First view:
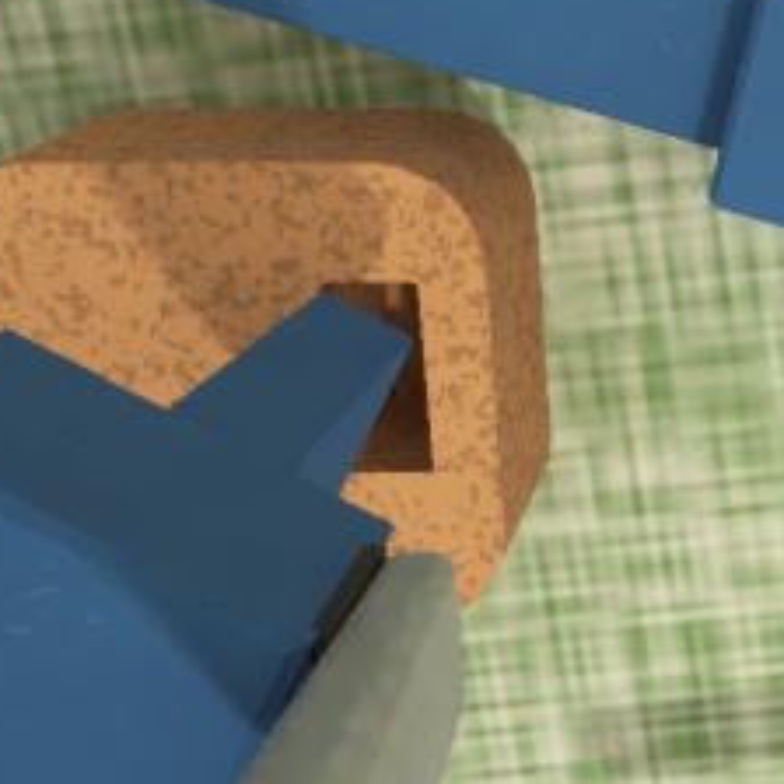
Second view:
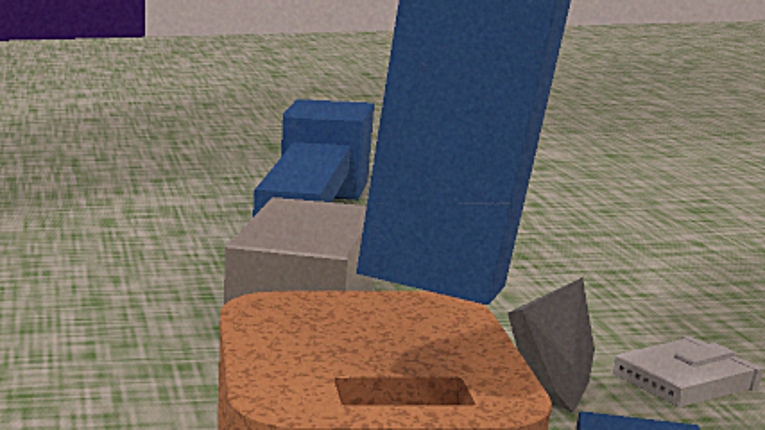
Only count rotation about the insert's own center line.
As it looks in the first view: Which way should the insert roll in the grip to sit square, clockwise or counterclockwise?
counterclockwise

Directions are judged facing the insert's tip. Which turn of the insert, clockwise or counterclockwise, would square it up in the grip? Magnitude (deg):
clockwise, 29°

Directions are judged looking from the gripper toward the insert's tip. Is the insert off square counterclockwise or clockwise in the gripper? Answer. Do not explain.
clockwise
